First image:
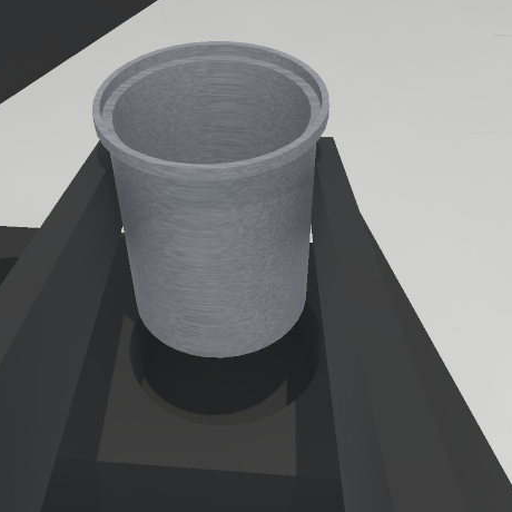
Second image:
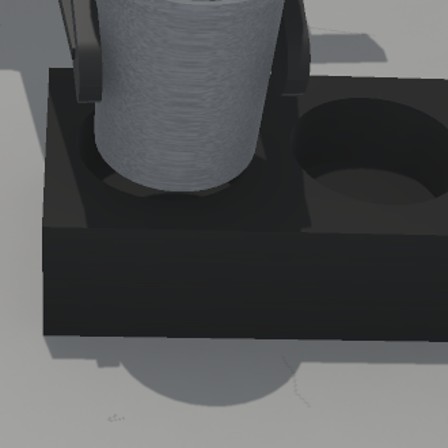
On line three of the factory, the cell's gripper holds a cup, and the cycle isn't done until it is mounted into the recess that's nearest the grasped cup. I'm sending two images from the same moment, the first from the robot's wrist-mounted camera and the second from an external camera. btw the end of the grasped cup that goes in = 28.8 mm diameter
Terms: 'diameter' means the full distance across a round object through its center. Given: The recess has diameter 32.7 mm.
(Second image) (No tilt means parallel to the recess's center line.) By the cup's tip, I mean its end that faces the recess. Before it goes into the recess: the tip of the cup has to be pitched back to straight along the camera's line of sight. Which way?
Toward the lens

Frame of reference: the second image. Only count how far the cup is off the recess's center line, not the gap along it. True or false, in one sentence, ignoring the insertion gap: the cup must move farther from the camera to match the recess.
True, it must move farther from the camera.

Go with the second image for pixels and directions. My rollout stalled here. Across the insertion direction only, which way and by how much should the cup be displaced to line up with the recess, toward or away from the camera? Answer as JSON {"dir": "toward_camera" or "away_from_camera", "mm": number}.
{"dir": "away_from_camera", "mm": 5.6}

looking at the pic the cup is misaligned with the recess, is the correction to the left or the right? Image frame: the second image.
to the left

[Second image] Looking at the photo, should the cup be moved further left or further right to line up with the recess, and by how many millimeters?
Further left, 1.8 mm
